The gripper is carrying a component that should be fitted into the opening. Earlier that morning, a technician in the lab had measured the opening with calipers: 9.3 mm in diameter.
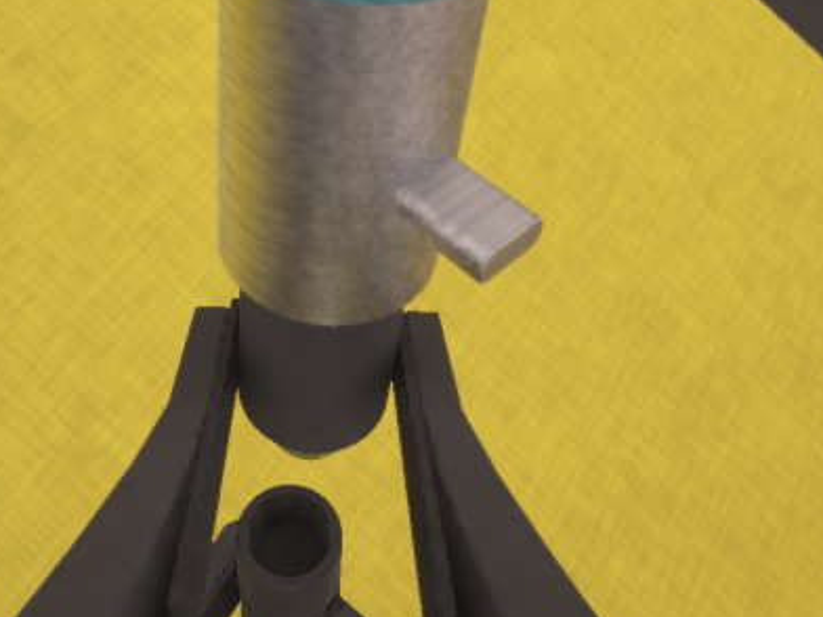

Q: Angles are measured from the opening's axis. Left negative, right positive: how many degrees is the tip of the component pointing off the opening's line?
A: -3°
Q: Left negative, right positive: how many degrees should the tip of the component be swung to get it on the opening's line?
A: 3°
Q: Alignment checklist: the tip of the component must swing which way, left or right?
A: right
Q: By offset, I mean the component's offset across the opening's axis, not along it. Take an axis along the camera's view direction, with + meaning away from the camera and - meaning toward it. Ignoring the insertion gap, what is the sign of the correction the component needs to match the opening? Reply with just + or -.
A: -
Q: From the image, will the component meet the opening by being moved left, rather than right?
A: Yes
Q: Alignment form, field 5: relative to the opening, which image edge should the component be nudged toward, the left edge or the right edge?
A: Left edge
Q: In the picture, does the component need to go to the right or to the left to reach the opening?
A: It needs to go to the left.
